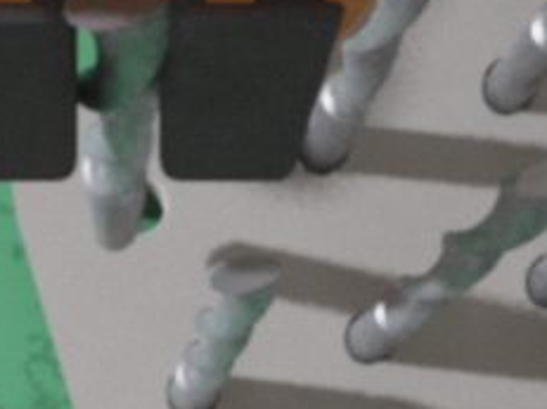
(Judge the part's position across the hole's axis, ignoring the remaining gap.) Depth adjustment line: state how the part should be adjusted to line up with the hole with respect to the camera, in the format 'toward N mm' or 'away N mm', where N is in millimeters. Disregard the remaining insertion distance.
away 6.1 mm
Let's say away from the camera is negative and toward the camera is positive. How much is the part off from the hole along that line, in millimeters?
+6.1 mm
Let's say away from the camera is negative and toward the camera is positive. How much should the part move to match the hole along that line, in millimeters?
-6.1 mm
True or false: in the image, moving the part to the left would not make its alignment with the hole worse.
False
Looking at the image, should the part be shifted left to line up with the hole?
No
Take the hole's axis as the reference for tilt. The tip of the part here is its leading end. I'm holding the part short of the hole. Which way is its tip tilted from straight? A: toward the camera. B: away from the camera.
B
